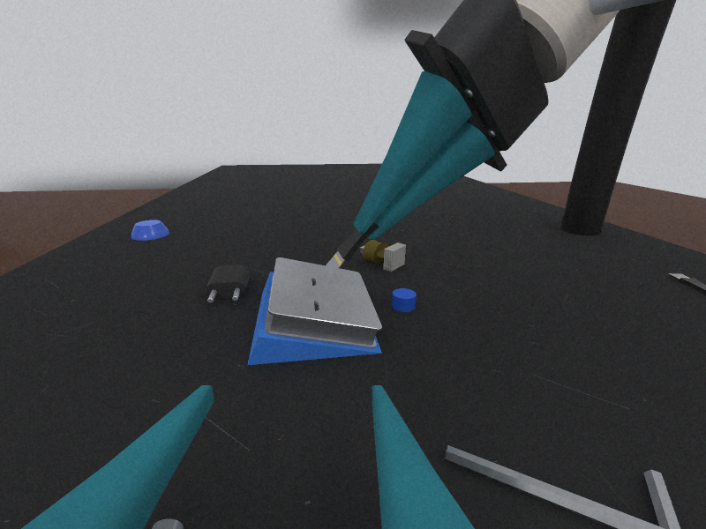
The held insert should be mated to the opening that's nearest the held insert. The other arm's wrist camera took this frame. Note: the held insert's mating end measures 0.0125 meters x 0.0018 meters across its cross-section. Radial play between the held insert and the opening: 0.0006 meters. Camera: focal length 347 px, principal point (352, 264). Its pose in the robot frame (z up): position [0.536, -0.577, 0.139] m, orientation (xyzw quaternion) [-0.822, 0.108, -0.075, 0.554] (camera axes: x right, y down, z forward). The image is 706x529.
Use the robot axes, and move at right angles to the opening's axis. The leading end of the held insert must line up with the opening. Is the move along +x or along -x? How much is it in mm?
2.2 mm -x
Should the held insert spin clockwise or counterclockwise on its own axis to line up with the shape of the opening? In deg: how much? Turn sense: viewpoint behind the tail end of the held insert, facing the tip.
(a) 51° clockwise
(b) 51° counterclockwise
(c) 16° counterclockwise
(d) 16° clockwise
d
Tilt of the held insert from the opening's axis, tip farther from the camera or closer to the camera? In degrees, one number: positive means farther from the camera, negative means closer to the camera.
-4
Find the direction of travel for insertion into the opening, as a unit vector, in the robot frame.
[-0.25, 0.03, -0.97]
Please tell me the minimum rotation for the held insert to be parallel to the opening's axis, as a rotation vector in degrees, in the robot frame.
[-3, -25, 0]
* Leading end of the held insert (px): (328, 272)
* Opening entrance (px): (316, 305)
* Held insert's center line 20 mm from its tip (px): (348, 248)
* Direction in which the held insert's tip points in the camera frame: [-0.64, 0.74, 0.21]
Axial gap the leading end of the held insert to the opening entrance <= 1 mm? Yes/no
No
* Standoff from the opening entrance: 25.3 mm
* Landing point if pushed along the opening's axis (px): (319, 306)
